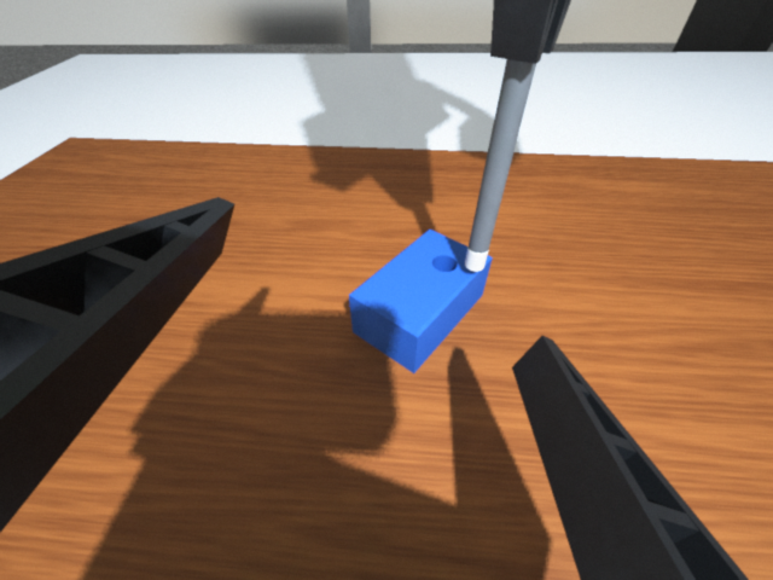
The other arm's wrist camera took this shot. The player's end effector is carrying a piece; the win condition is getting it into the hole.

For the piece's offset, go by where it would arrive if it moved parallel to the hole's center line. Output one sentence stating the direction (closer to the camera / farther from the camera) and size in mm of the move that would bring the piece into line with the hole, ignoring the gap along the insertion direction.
Move it 4.1 mm farther from the camera.
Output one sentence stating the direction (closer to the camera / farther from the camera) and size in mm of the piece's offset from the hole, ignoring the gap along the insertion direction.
The piece is 4.1 mm closer to the camera.
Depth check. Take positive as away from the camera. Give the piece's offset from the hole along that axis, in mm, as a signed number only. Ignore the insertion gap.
-4.1
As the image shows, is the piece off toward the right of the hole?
Yes
